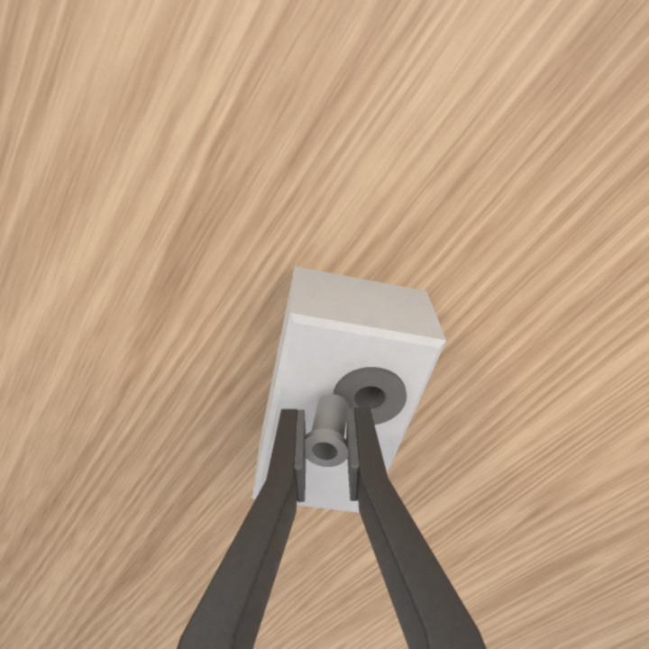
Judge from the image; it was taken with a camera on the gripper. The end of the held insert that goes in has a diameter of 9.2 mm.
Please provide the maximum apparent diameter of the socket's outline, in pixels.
31 px

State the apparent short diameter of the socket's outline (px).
23 px

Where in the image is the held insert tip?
[332, 406]

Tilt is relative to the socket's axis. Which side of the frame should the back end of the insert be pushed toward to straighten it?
Right

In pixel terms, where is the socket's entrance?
[369, 399]

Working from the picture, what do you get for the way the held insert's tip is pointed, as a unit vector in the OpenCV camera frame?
[0.14, -0.54, 0.83]

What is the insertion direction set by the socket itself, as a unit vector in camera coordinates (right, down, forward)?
[-0.01, -0.55, 0.83]

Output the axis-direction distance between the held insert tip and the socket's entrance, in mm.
2.4 mm

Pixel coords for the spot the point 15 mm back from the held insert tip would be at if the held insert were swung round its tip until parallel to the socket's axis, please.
[334, 445]

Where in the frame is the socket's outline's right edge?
[385, 398]
